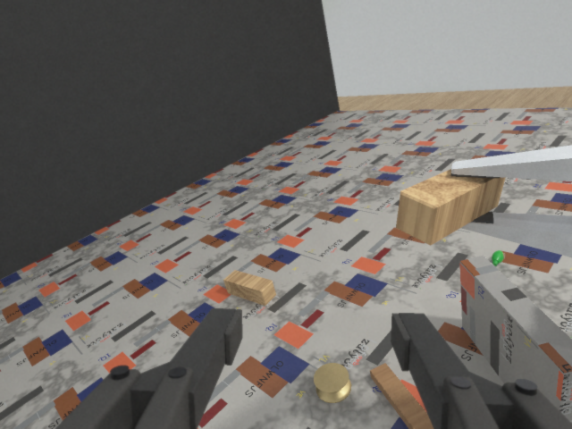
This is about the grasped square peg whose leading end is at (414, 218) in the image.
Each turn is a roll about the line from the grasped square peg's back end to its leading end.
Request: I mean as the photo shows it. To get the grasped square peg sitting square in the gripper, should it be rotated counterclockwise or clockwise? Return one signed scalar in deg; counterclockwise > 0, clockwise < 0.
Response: 8
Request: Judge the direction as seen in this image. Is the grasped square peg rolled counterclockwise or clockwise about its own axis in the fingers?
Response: clockwise
